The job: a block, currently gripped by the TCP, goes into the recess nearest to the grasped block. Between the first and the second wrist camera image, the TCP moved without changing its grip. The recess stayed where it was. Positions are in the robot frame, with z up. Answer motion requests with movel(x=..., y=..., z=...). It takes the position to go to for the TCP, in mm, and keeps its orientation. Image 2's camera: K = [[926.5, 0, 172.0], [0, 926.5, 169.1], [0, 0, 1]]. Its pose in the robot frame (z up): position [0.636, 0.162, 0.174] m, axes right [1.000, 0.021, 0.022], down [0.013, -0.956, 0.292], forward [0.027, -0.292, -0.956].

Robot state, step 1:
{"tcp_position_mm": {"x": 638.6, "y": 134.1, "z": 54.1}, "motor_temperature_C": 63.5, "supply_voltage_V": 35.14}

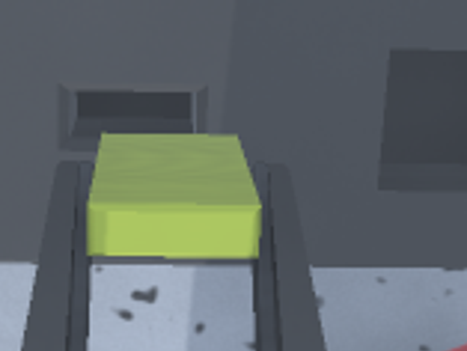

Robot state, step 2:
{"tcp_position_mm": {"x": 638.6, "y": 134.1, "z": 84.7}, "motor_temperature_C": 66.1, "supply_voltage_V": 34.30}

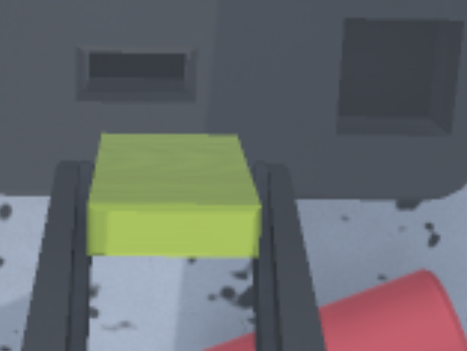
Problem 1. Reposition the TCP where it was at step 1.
movel(x=638.6, y=134.1, z=54.1)
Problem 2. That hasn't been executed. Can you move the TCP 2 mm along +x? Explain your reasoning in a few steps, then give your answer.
Now at {"x": 638.6, "y": 134.1, "z": 84.7}
Move by {"x": 2.0, "y": 0.0, "z": 0.0}
x: 638.6 + 2.0 = 640.6
y: 134.1 + 0.0 = 134.1
z: 84.7 + 0.0 = 84.7
Answer: movel(x=640.6, y=134.1, z=84.7)
